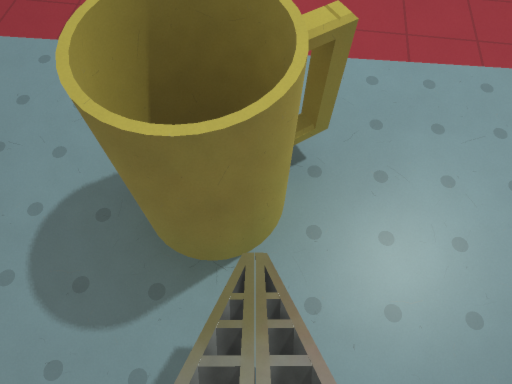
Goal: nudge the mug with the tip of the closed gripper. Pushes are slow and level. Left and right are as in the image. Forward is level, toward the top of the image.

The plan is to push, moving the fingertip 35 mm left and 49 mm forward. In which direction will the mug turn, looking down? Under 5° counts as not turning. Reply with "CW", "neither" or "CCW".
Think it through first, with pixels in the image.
The push goes from [254, 270] to [160, 139].
In the image, it goes mostly up.
The center of mass is at [220, 140]. Projected to the push's height, it's at [216, 115].
The push's line passes left of the center of mass.
Pushing up, left of the center of mass, turns it clockwise.
Answer: CW

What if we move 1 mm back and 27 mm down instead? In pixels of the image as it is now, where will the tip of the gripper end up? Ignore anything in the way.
[253, 292]

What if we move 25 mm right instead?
[336, 270]

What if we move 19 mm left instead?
[194, 269]

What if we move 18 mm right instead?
[312, 270]

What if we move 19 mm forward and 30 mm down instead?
[255, 244]

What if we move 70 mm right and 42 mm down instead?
[427, 299]

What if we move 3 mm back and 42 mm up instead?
[254, 222]
